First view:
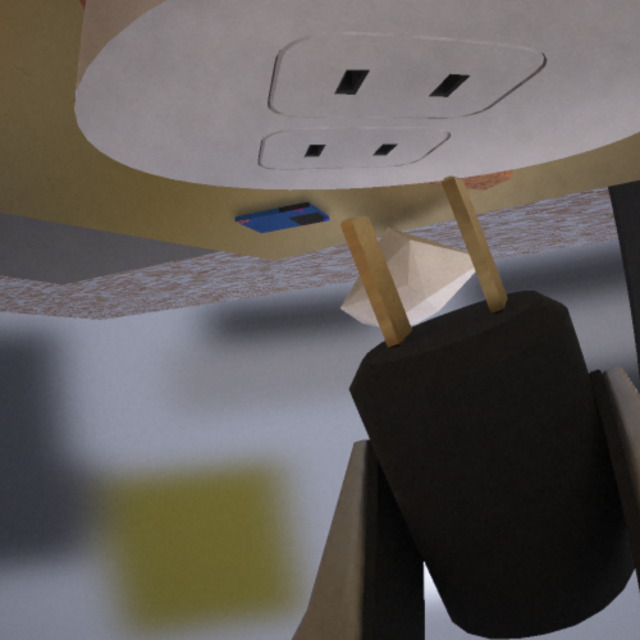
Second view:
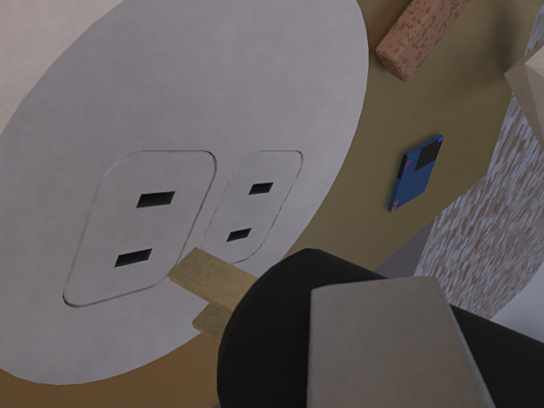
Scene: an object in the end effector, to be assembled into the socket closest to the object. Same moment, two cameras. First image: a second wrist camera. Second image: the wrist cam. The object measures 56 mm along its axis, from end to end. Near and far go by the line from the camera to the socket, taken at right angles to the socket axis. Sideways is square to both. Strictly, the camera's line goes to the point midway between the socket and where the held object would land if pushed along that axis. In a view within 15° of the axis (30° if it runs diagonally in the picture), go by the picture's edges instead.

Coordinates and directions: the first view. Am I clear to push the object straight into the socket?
No. Swing the object's rear end 16° left and 5° toward the camera, pivoting on its tip. Twist it 35° clockwise, as seen from its rear end. Shift the object 1.3 mm right and 0.6 mm away from the camera. Then push it straight in.
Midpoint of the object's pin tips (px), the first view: [401, 198]
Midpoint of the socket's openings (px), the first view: [401, 83]
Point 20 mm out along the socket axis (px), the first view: [417, 244]
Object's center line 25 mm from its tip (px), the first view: [475, 394]
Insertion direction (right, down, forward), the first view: [-0.09, -1.00, 0.04]
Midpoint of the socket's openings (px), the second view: [144, 229]
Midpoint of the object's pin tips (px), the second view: [193, 287]
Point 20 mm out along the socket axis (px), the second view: [219, 302]
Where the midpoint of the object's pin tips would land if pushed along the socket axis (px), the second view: [141, 236]
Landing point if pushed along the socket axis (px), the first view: [390, 83]

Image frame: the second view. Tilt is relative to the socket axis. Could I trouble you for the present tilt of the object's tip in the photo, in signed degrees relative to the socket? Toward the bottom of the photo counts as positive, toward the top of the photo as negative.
+12°

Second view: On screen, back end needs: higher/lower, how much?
Lower, 12°
